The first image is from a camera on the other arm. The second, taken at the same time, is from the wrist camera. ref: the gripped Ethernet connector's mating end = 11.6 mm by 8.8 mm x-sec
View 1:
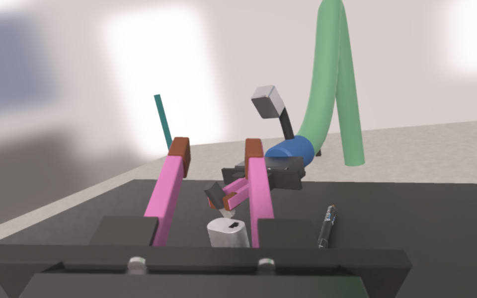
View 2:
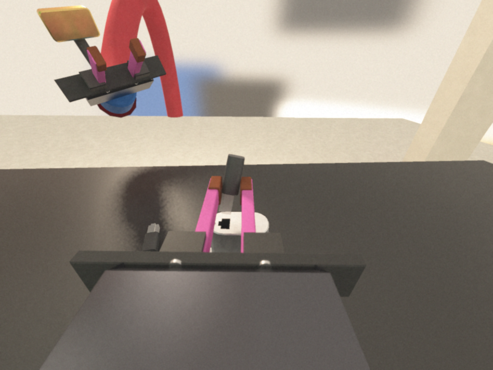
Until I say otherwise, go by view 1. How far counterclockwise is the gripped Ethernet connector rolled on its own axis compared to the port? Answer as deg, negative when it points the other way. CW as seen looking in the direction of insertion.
0

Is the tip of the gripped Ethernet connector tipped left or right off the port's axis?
Right

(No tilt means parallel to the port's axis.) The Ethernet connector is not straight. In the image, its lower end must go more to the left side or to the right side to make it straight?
left

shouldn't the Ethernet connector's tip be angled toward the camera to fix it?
yes
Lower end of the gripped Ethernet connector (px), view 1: (230, 215)
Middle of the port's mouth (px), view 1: (233, 225)
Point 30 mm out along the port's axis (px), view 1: (227, 199)
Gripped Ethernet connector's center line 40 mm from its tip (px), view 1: (210, 186)
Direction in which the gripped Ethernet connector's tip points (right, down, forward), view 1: [0.50, 0.81, 0.31]
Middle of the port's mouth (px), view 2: (225, 223)
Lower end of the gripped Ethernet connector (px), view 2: (226, 211)
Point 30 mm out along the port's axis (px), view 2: (224, 191)
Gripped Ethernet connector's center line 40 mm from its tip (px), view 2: (236, 157)
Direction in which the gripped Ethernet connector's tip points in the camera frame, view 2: [-0.19, 0.95, 0.23]
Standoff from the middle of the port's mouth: 11.8 mm
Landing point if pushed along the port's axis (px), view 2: (226, 223)
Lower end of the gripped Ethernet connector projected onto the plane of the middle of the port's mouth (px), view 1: (232, 225)
